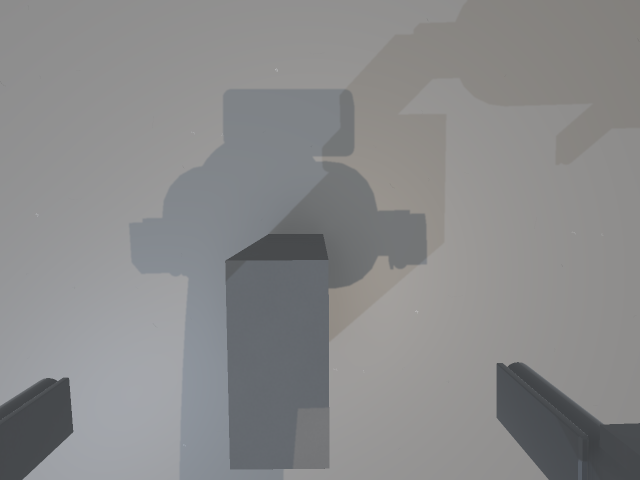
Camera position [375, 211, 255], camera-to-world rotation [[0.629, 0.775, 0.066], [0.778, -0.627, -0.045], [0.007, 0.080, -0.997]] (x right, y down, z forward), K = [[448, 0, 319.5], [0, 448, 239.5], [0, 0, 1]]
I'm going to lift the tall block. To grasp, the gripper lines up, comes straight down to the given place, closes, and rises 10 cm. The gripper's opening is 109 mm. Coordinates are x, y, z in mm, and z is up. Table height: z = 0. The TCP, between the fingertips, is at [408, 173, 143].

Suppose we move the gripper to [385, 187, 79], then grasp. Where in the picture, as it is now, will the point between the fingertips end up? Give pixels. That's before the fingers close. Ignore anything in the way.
[285, 262]

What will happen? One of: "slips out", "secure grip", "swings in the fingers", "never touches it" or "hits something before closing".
secure grip

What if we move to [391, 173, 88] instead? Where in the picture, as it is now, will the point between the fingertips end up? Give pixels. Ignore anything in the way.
[267, 301]

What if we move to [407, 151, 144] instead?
[213, 447]

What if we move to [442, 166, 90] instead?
[335, 415]

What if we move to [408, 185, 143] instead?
[319, 369]

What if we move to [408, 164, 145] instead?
[257, 421]

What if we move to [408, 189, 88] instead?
[327, 309]

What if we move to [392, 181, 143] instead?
[267, 329]
